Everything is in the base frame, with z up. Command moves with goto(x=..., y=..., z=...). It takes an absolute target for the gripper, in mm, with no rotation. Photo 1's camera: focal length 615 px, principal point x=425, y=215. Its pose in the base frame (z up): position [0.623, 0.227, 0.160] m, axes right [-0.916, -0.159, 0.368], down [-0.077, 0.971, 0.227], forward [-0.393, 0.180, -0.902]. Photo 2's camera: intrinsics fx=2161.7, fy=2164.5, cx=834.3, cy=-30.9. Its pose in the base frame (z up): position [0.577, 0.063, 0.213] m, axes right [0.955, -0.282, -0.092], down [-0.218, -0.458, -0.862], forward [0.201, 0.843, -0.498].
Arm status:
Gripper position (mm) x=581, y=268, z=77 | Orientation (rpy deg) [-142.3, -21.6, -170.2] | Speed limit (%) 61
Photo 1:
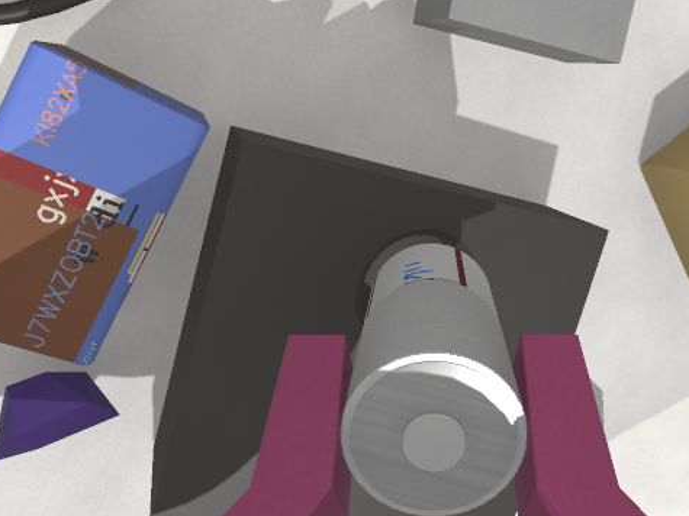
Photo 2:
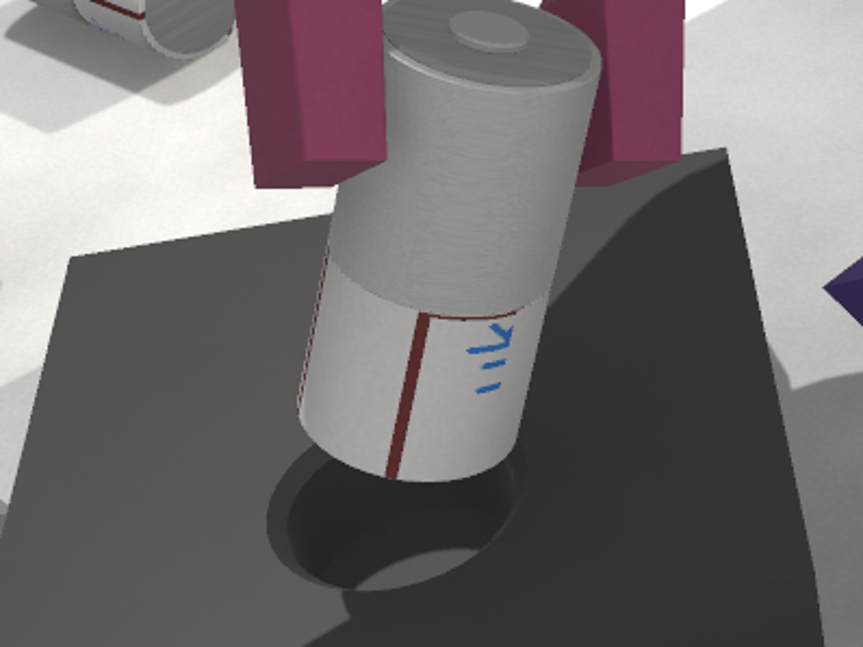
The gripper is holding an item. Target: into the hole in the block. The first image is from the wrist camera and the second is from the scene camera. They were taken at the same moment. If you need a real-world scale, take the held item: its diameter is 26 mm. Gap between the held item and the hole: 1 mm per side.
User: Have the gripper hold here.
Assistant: goto(x=581, y=268, z=77)

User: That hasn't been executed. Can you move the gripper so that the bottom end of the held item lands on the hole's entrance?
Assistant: goto(x=578, y=271, z=63)
